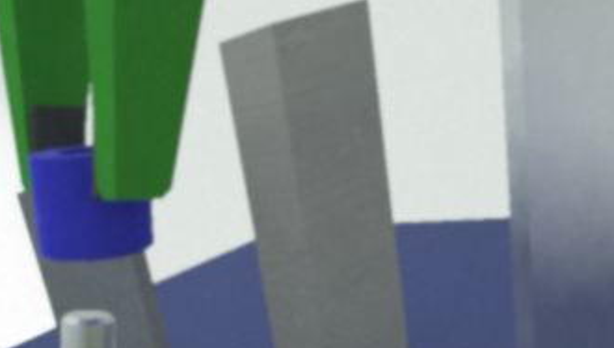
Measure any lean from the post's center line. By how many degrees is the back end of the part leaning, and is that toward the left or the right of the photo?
5°, toward the left.
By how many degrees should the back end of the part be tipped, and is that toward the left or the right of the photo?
5°, toward the right.
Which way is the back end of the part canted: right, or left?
It's canted left.
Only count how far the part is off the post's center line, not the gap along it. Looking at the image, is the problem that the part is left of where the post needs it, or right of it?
It's right of it.
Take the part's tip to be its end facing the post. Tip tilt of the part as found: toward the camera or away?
As found, the tip is tilted 6° away from the camera.
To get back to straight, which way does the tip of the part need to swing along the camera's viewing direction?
Toward the camera
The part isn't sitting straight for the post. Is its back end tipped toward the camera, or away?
Toward
